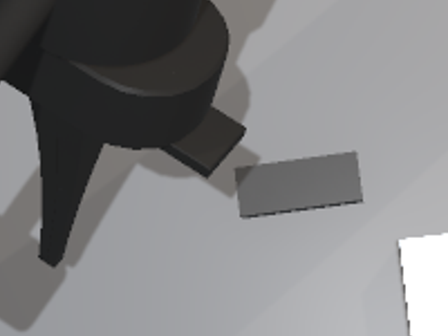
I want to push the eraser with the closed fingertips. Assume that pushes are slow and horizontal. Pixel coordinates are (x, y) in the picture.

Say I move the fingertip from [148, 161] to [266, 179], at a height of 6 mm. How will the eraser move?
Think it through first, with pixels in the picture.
In the picture, it goes mostly right.
The center of mass is at [299, 185].
The push's line passes through the center of mass.
Pushing right, through the center of mass, slides it with almost no turn.
Answer: It slides along with almost no turn.
